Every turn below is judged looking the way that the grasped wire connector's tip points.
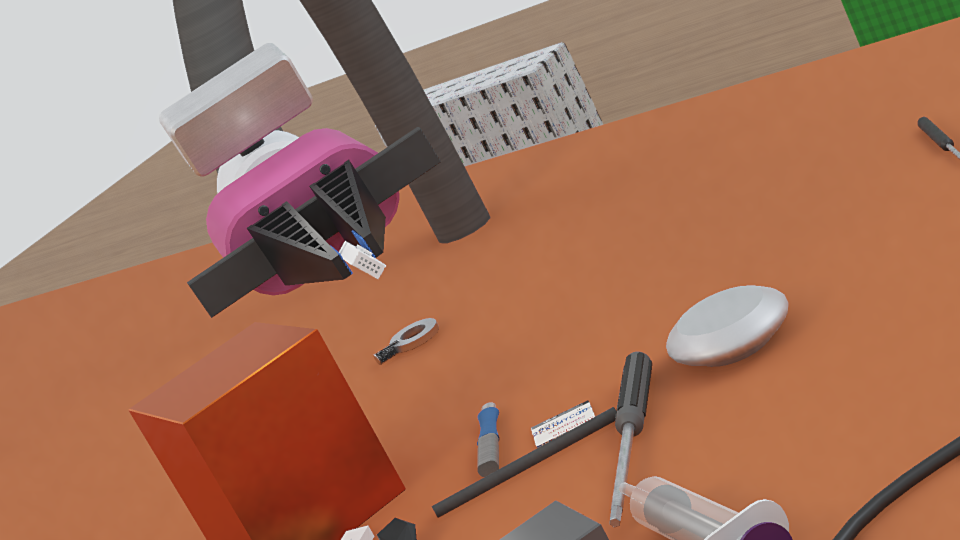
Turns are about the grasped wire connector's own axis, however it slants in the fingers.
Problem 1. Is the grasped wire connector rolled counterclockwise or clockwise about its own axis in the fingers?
clockwise
